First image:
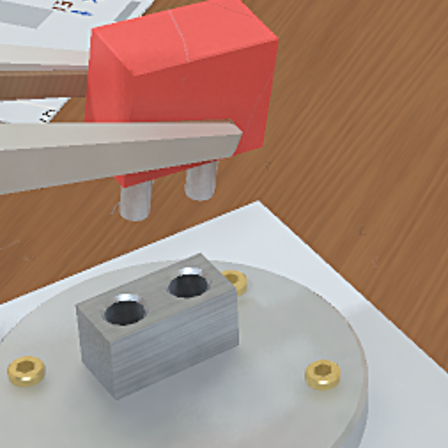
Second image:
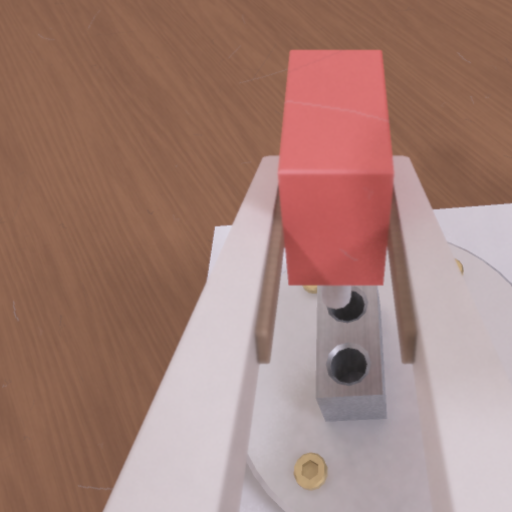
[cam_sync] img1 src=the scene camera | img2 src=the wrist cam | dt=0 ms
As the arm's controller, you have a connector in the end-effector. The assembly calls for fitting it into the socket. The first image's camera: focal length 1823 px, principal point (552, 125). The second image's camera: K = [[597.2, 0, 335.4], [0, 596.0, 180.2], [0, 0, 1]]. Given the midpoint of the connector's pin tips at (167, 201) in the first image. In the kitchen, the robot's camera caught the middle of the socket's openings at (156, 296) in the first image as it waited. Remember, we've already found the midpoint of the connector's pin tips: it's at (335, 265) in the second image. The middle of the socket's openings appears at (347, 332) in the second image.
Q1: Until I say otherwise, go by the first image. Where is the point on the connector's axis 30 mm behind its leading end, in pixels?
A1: (184, 52)
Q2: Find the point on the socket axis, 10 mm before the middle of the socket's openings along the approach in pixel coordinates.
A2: (152, 249)
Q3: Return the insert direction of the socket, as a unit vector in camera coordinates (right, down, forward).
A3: [-0.06, 0.82, 0.57]
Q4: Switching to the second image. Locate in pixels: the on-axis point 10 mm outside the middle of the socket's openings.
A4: (341, 307)
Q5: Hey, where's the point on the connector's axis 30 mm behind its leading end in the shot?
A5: (335, 126)
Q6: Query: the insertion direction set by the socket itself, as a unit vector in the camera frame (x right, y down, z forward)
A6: [0.12, 0.63, 0.76]
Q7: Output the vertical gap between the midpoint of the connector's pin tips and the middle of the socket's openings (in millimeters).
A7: 19 mm
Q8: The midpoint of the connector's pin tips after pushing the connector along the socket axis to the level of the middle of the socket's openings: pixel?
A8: (347, 316)
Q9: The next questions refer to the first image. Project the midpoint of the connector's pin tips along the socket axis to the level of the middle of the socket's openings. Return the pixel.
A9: (173, 289)
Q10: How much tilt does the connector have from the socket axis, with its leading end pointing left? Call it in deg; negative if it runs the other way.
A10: 8.1
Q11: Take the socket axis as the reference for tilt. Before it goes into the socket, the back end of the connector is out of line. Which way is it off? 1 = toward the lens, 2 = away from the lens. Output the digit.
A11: 1
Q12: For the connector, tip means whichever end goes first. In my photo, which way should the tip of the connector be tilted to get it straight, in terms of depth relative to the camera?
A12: Toward the camera
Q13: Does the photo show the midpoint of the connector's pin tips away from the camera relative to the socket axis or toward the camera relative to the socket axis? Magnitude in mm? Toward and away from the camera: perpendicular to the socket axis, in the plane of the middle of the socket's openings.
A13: Away, 1 mm
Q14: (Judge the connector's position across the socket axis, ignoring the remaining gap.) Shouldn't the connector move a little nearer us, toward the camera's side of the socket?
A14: Yes
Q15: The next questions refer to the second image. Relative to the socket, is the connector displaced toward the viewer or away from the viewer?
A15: Away from the viewer
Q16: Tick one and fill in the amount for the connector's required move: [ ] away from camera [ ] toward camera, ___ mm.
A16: Toward camera, 3 mm
